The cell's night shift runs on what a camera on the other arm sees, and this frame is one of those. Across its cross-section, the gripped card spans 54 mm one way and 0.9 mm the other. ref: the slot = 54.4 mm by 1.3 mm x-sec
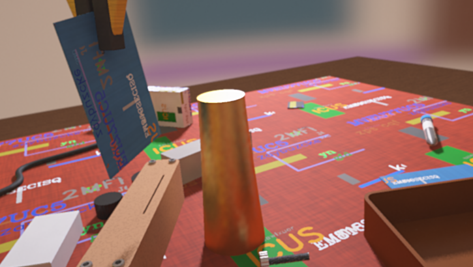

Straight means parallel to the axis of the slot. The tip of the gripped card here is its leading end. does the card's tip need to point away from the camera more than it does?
no
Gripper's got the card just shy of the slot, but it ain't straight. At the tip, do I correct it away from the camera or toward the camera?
Toward
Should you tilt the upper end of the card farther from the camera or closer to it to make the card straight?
farther
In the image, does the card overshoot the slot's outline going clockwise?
Yes.
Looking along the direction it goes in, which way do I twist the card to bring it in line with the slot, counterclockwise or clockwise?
Twist it 18.4° counterclockwise.
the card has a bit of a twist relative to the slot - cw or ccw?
cw
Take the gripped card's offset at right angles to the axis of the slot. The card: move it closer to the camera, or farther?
Farther
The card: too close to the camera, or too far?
Too close
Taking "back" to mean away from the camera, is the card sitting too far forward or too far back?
too far forward
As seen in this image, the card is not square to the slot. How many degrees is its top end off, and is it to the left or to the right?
6.7 degrees, to the left
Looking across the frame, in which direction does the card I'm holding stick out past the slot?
To the left.
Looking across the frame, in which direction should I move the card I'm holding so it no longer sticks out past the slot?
To the right.
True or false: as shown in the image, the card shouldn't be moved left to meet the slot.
True
